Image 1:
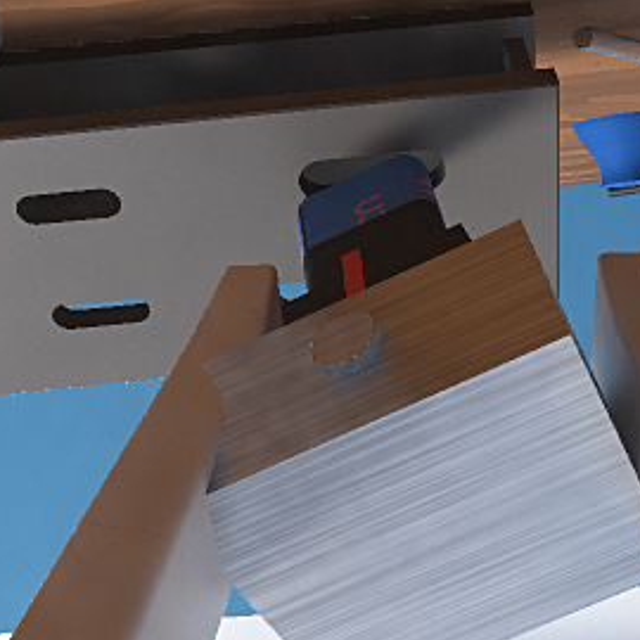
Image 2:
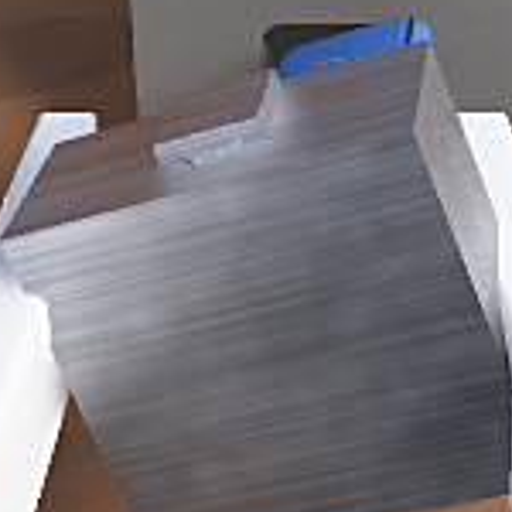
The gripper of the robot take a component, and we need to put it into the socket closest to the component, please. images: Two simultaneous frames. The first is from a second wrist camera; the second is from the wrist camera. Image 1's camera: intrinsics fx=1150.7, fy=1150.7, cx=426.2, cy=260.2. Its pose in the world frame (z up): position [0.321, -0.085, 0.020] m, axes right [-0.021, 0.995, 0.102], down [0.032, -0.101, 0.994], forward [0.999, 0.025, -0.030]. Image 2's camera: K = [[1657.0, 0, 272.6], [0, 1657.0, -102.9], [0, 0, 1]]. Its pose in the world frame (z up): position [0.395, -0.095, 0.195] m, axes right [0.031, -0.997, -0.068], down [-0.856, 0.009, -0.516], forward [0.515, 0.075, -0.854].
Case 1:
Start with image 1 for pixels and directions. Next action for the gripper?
Swing the component's rear end 5.4 degrees to the left, pivoting on its tip. Twist it 19.3 degrees clockwise, as seen from its rear end. Move the component 1.9 mm to the right and 0.9 mm toward the viewer. Then guide it straight in.
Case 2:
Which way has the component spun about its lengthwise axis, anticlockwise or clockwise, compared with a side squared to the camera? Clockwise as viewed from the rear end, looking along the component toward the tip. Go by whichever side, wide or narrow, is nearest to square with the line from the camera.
anticlockwise
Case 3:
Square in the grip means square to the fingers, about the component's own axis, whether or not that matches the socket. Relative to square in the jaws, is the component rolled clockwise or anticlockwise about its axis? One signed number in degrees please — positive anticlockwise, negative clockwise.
21.3
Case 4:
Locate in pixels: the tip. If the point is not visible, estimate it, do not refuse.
(360, 191)
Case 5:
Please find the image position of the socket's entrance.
(372, 176)
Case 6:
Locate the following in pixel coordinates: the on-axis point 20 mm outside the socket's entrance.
(379, 257)
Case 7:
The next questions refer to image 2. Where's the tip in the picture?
(356, 51)
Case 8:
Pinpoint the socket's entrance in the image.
(341, 49)
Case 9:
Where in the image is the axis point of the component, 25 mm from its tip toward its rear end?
(331, 146)
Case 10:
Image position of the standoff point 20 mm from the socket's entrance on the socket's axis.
(337, 123)
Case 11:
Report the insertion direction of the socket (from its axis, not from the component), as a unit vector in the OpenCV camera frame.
[0.07, -0.35, 0.93]
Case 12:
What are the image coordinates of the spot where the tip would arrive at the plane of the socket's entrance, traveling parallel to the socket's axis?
(356, 43)
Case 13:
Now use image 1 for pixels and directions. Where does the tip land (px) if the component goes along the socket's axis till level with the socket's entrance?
(359, 182)
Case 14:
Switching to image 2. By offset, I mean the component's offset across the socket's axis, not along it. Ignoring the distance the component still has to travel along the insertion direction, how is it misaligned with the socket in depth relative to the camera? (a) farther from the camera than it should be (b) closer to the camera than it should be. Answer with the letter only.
b
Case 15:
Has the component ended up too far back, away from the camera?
No
